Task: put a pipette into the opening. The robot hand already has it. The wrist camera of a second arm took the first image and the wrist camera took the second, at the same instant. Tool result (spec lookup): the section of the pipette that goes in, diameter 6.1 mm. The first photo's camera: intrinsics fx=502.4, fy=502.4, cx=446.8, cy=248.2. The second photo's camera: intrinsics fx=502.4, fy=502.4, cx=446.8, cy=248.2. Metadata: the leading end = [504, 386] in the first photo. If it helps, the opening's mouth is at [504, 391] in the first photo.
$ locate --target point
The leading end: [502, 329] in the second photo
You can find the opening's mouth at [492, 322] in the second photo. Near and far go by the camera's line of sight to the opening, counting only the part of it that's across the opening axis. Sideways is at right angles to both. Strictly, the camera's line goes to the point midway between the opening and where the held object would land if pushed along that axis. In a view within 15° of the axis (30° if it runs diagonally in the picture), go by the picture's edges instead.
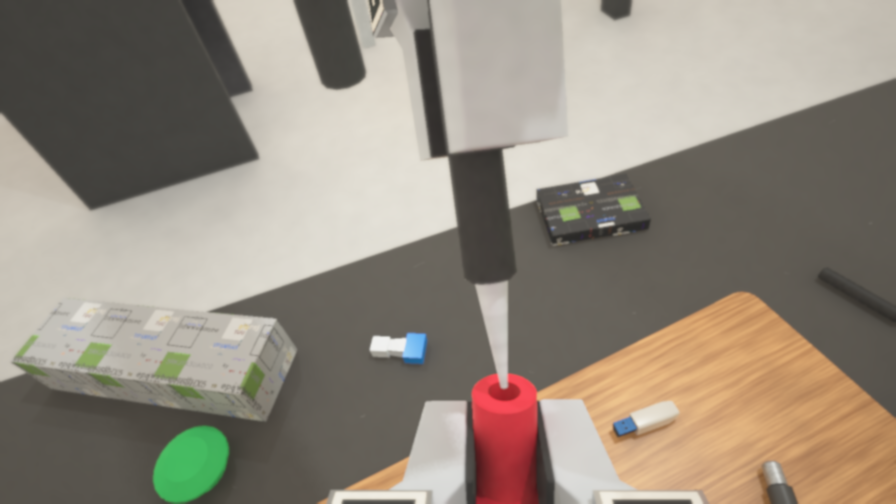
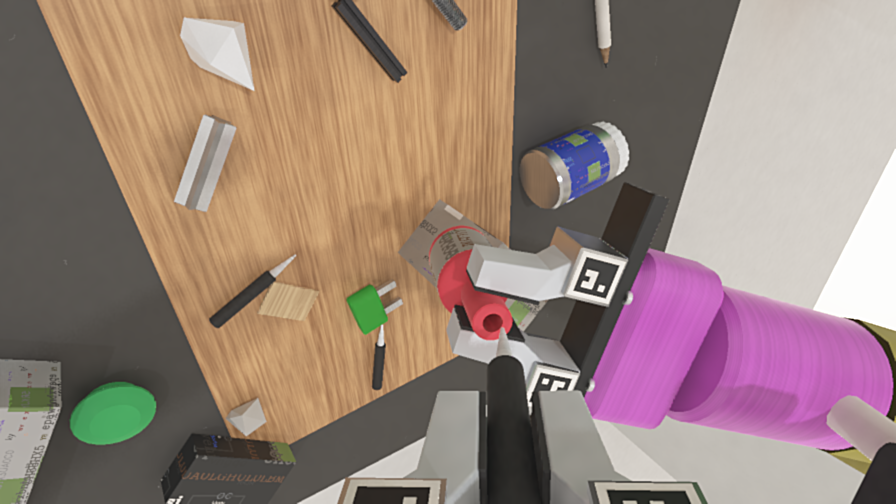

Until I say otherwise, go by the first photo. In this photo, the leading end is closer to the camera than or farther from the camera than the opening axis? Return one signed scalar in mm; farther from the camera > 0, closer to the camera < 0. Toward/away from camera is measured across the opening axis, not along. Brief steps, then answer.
The first photo: leading end at [504, 386], opening at [504, 391]
The second photo: leading end at [502, 329], opening at [492, 322]
Let g be the gap along the axis, d the offset away from the first photo's camera, and s the offset to the right in the first photo
s ≈ 0.0 mm
In the first photo it looks 0.8 mm out along the axis: 0.81 g + 0.59 d = 0.8
In the second photo it looks 3.0 mm out along the axis: 0.5 g - 0.6 d - 0.62 s = 3.0
Solving: g = 2.9 mm, d = -2.6 mm
Answer: -2.6

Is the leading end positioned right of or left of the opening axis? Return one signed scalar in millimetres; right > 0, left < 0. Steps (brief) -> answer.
Leading end at [504, 386], opening at [504, 391]
Gap along the axis ≈ 2.8 mm
Pushed straight in, it lands at [504, 399]
Its miss has a component of 0.1 px right
Scale that way ≈ 5.11 px/mm
Offset = 0.1 / 5.11 = 0.0 mm
Answer: 0.0

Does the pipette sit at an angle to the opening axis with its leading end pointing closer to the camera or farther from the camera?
Closer
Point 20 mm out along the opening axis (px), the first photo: [502, 300]
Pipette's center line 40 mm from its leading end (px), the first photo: [478, 179]
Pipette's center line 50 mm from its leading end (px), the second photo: [510, 445]
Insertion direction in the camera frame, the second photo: [-0.14, -0.32, 0.94]
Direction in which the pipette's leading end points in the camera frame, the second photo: [0.07, -0.35, 0.93]
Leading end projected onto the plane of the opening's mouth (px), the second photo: [500, 324]
